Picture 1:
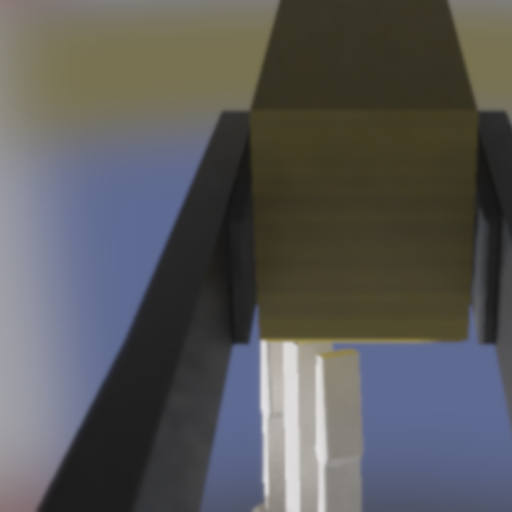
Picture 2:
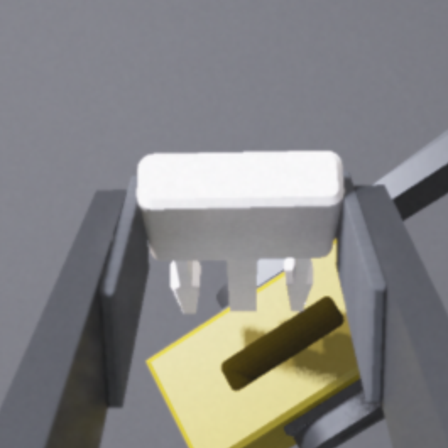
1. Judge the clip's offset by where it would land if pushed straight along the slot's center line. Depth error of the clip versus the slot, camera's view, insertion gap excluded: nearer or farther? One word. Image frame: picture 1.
farther

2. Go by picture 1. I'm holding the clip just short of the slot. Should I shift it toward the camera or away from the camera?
I should shift it toward the camera.

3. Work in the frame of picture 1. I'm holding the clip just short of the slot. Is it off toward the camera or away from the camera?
It's off away from the camera.

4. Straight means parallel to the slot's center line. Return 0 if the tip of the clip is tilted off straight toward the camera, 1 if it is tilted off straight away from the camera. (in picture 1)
1

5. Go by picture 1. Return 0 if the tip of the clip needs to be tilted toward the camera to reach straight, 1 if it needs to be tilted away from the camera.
0

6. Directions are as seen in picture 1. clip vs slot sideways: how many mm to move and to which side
7.9 mm, right

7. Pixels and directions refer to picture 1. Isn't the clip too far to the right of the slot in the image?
No
